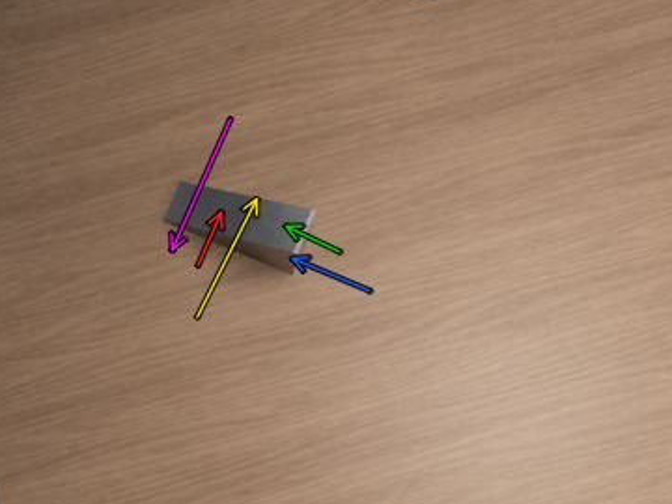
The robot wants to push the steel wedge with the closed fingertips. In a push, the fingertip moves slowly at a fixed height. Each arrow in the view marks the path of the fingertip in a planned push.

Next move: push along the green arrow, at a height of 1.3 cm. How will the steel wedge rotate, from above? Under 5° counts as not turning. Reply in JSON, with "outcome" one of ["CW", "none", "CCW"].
{"outcome": "CCW"}
